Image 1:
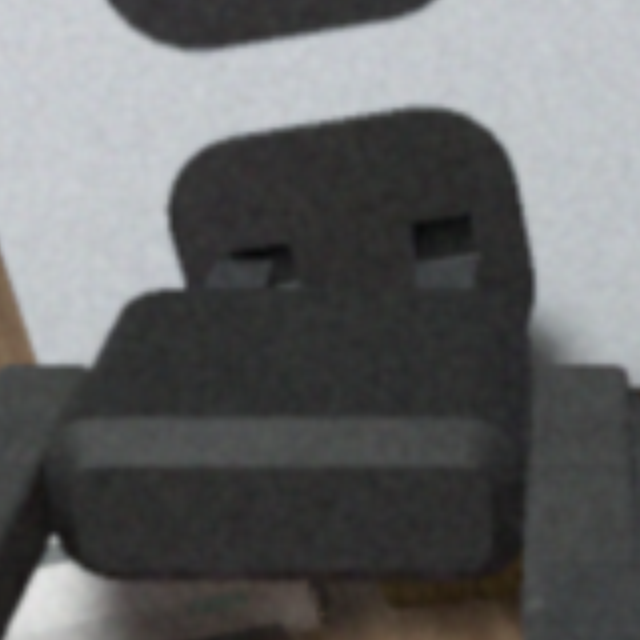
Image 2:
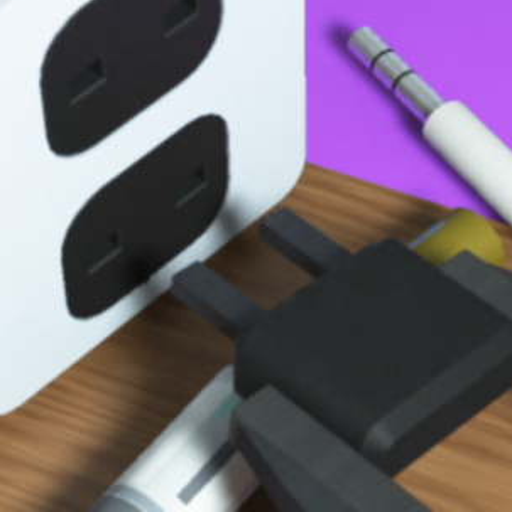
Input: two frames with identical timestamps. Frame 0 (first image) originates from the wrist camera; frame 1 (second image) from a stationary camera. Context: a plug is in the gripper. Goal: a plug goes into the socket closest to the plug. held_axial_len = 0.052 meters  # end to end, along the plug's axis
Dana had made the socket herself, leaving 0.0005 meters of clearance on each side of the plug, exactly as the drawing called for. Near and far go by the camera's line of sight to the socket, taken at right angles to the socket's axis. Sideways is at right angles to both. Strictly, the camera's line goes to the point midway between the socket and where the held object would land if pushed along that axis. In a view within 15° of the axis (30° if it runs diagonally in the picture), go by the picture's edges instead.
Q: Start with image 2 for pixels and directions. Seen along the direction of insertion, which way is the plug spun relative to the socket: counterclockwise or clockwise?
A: It's spun clockwise.
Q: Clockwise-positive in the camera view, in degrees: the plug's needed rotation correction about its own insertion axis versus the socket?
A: -9.6°
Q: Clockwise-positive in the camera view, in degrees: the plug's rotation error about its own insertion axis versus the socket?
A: 9.6°
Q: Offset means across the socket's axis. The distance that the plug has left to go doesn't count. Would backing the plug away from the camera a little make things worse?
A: No
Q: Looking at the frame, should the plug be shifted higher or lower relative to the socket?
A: Lower
